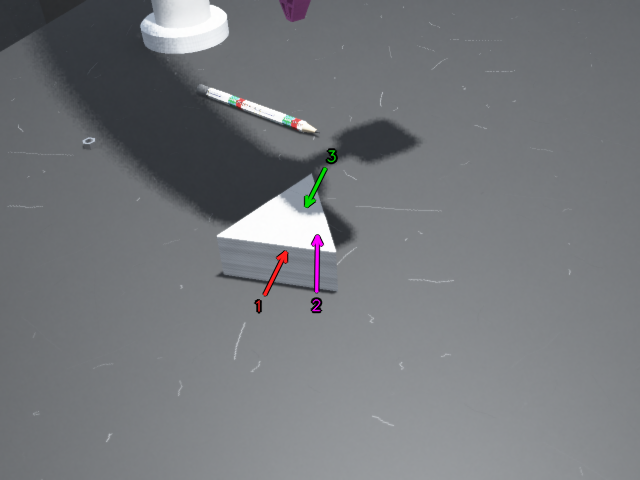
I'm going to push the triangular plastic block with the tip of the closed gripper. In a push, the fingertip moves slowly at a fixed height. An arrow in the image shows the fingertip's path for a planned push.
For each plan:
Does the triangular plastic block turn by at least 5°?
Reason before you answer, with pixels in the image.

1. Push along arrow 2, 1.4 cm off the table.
Center of mass: (290, 237)
Path: (316, 291) to (317, 236)
Looking along the push, its line passes 1.7 cm right of the center of mass.
Pushing on the right turns it counterclockwise.
Answer: Yes
